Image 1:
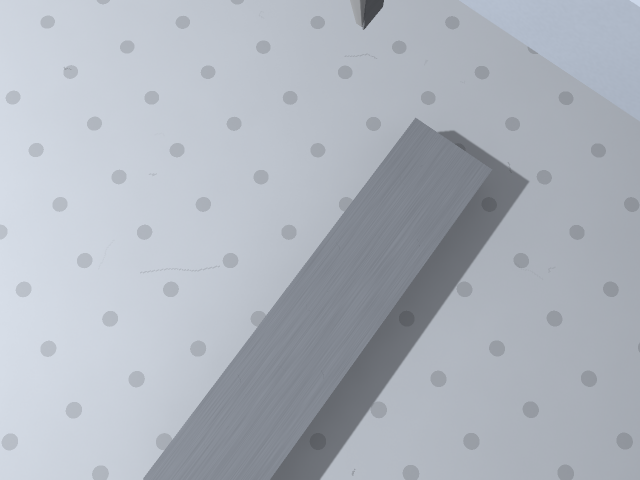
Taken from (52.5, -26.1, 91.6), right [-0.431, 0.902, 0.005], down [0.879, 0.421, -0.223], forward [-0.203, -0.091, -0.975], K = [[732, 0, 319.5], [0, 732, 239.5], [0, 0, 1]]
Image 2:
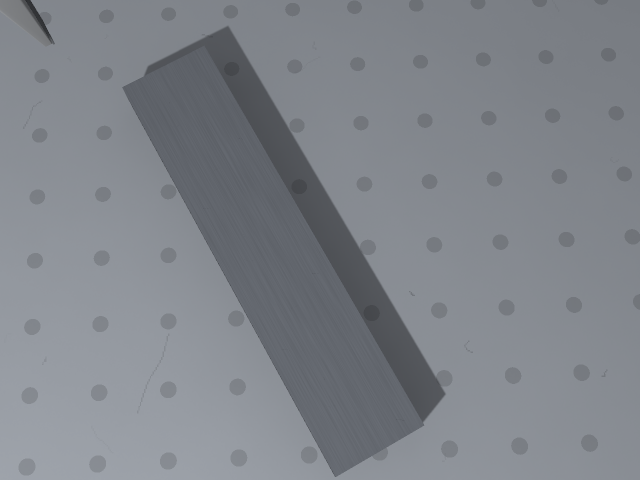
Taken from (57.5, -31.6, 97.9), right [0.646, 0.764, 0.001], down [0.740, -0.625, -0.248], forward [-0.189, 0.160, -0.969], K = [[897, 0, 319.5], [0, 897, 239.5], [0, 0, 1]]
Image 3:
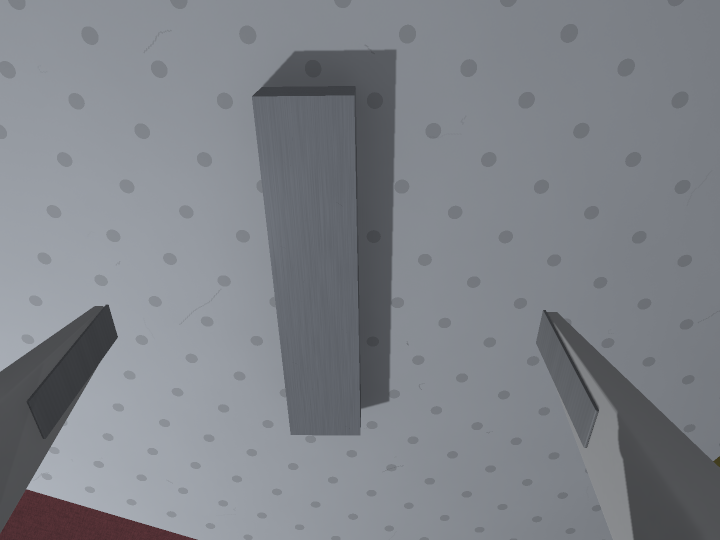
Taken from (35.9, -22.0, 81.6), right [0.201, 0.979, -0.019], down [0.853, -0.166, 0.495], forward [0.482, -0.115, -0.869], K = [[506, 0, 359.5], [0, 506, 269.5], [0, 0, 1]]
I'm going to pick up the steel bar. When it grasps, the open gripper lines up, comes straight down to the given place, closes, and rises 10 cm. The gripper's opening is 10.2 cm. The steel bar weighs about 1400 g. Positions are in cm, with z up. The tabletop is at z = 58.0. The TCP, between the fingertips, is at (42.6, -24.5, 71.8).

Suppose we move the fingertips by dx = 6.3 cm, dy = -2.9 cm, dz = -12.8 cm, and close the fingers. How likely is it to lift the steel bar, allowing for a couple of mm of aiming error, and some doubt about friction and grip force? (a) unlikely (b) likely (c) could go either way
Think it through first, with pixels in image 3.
Open fingertips: (222, 283) and (416, 285)
Their height above the table: 1.0 cm
Way in: clear.
The fingers overlap it by 1.2 cm from their tips.
Width at the pads: 4.1 cm
Once gripped, the pads press on it head-on.
Weight: about 1400 g
Center of mass: (318, 286), 0.1 cm horizontally from the middle of where it's gripped
The pads can hold that.
Answer: b
